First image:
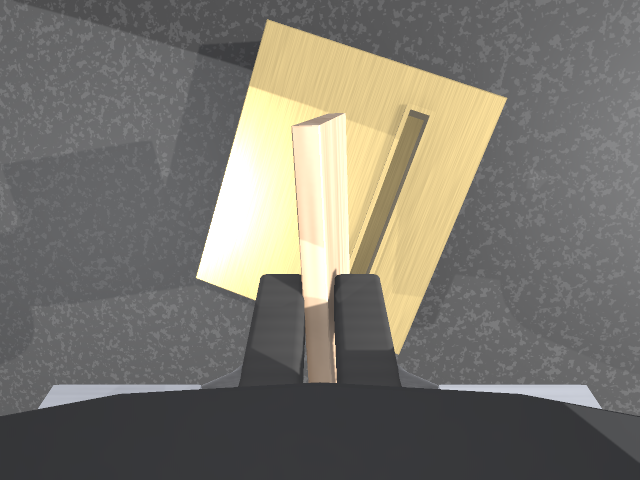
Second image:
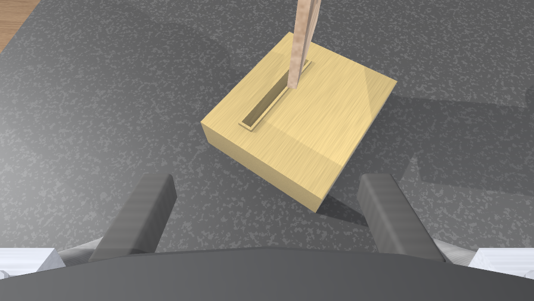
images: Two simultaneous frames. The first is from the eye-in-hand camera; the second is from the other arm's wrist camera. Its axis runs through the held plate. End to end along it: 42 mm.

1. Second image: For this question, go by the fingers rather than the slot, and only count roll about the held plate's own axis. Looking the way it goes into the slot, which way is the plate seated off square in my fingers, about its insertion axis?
Counterclockwise

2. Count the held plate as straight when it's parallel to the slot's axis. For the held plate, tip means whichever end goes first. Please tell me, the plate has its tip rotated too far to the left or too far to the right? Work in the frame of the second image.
Too far to the left.

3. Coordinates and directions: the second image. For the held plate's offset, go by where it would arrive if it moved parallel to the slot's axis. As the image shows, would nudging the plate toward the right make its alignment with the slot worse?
Yes

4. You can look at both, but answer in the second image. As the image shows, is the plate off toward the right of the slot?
Yes

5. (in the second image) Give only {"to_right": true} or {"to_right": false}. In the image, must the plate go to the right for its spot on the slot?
{"to_right": false}

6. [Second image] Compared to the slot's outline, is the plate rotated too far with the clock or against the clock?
against

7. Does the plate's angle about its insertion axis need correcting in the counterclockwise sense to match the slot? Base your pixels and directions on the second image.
No.

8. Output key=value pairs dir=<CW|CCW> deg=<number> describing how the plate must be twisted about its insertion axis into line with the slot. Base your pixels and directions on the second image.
dir=CW deg=20

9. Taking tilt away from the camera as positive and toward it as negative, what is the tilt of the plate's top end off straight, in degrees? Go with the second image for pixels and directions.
+8°

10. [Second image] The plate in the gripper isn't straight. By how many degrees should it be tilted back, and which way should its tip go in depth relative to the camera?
8°, tip away from the camera
